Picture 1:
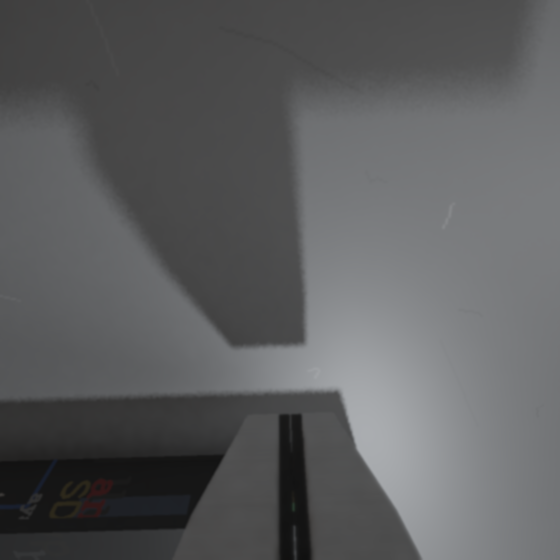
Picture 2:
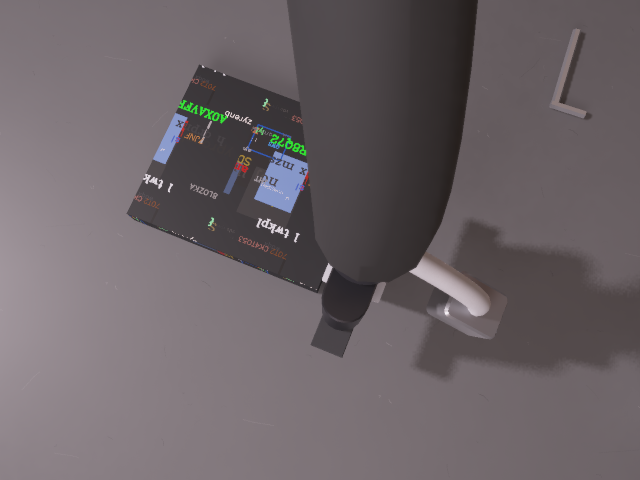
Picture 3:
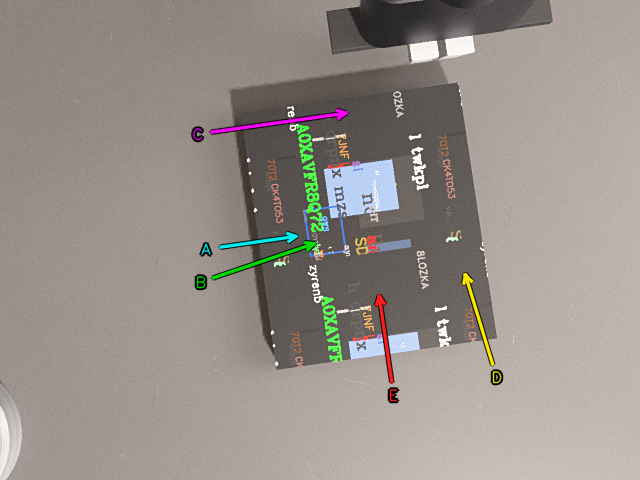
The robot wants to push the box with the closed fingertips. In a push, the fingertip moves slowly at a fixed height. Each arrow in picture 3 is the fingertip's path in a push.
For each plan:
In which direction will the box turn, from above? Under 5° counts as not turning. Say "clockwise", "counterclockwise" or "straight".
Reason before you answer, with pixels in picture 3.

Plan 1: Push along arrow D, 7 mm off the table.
Center of mass: [367, 226]
Path: [492, 364] to [465, 274]
Looking along the push, its line passes 51 mm right of the center of mass.
Pushing on the right turns it counterclockwise.
Answer: counterclockwise
